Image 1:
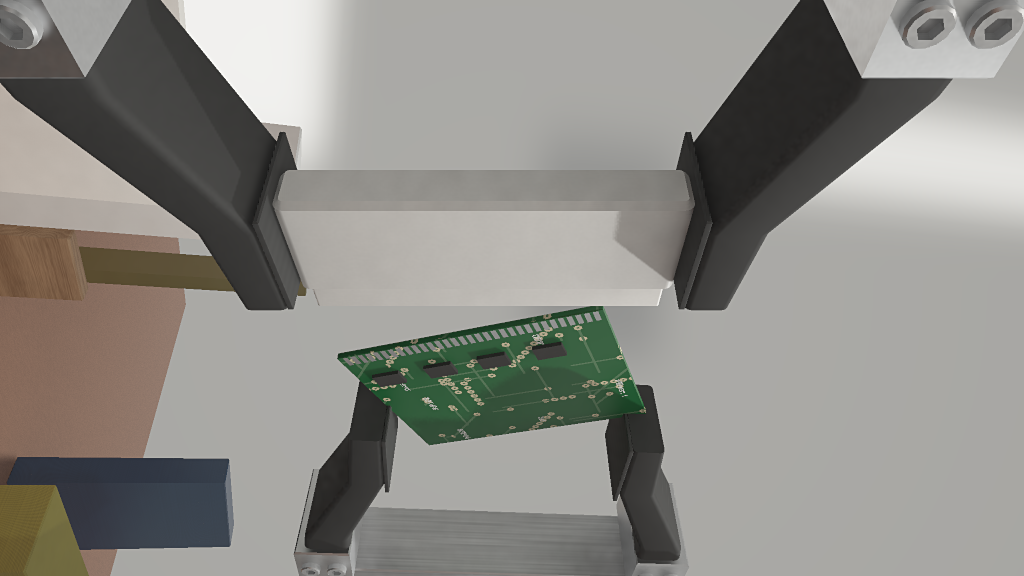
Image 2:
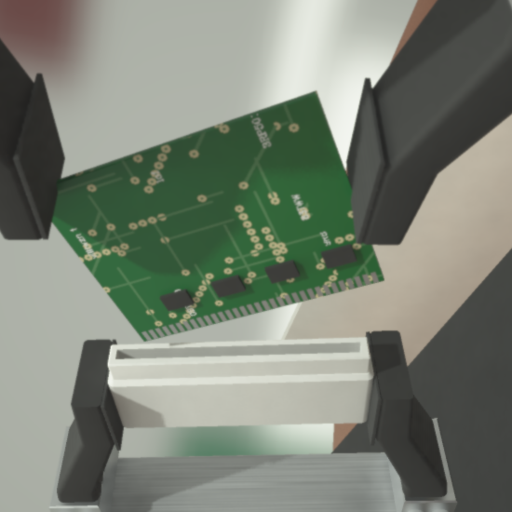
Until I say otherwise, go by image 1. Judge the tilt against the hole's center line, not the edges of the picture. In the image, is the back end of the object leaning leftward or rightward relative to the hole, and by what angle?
Rightward, 18.6°
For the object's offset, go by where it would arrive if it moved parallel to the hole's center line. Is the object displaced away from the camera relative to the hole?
Yes
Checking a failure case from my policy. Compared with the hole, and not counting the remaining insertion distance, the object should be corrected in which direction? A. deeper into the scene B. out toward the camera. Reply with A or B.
B
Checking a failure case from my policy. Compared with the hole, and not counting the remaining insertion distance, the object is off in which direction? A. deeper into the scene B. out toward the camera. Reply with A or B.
A
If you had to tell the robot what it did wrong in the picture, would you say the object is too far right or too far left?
I'd say it's too far left.
